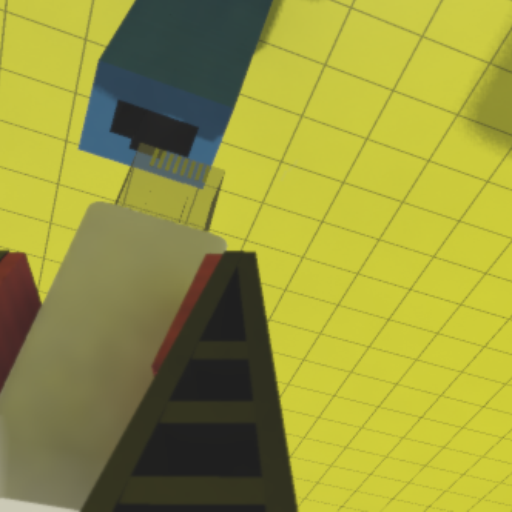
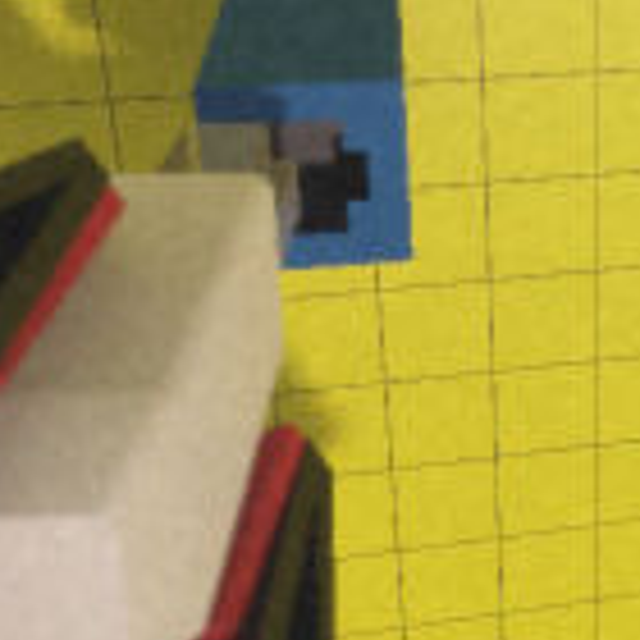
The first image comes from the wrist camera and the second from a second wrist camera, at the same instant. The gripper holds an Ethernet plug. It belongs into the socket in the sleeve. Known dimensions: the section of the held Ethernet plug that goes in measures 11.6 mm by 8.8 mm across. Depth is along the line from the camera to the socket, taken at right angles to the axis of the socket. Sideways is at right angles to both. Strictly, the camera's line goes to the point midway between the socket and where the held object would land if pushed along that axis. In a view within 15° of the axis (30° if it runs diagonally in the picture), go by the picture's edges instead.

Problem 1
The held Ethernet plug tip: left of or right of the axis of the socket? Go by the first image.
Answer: Right

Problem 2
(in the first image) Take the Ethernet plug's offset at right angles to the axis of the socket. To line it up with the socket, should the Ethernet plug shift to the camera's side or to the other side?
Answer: the other side

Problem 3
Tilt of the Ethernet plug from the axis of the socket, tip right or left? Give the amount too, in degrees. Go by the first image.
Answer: Left, 2°

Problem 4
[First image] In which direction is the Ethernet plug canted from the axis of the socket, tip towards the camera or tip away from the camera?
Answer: Away

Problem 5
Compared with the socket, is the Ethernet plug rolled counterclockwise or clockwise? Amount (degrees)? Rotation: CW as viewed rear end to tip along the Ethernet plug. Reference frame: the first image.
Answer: Clockwise, 1°

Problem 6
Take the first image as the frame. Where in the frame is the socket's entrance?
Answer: (154, 129)

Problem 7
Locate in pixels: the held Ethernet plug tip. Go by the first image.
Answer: (177, 172)

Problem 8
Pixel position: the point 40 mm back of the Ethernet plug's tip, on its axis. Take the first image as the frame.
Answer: (86, 434)

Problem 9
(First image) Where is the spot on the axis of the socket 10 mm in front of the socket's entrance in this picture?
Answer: (133, 174)

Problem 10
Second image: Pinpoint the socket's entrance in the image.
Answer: (307, 179)

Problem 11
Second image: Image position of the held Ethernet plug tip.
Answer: (232, 185)

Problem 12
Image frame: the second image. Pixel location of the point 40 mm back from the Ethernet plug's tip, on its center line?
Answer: (91, 488)

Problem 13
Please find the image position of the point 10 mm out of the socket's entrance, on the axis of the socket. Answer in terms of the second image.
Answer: (302, 229)

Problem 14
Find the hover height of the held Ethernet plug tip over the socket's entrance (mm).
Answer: 11.8 mm

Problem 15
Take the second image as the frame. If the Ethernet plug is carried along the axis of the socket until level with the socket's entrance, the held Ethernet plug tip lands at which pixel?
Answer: (244, 128)

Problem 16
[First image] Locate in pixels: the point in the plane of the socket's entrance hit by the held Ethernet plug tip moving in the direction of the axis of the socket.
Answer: (199, 118)
